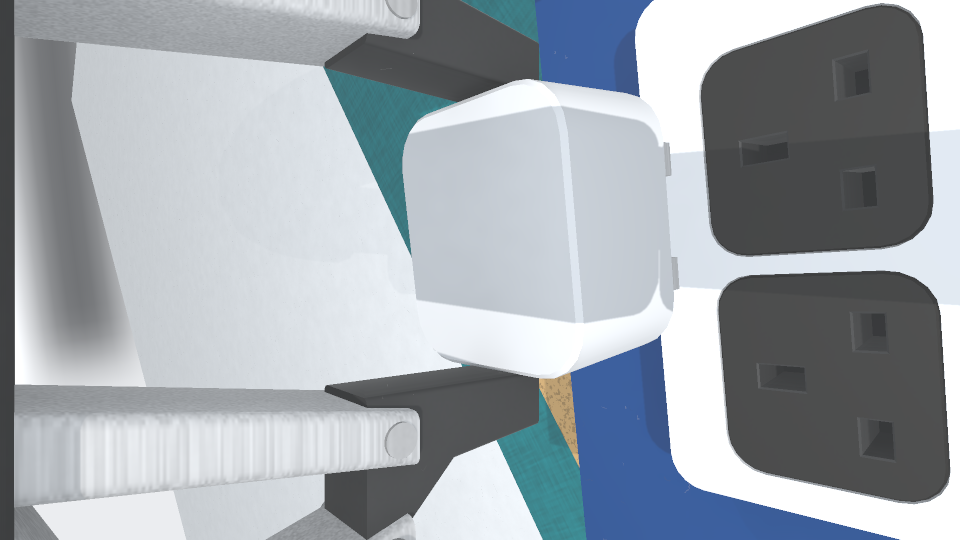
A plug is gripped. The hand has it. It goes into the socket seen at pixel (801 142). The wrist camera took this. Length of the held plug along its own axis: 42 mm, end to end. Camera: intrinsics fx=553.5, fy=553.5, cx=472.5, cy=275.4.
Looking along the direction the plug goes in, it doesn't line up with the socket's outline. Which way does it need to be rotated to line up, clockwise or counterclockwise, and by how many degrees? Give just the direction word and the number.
counterclockwise 2

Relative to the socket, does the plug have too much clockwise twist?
Yes.

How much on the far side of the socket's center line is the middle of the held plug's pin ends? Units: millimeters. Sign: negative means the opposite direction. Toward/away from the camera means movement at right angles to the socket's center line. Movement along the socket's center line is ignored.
+23.3

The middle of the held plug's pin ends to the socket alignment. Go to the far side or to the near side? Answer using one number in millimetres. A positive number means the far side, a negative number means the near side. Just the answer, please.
-23.3

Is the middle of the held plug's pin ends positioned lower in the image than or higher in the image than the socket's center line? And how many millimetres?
lower, 16.8 mm

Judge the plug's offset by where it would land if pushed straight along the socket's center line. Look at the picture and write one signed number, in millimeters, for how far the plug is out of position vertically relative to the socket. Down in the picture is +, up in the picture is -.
+16.8 mm

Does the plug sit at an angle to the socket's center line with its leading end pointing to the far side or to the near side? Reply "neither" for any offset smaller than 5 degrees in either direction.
neither

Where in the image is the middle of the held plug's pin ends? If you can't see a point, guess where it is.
(625, 220)

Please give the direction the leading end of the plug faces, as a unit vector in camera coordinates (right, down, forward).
[0.75, -0.13, 0.64]

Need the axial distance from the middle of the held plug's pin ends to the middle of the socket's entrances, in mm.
28.7 mm

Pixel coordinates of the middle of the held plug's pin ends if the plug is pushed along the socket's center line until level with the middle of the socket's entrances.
(687, 216)

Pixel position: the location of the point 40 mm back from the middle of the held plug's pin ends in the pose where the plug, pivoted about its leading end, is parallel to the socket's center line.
(491, 230)
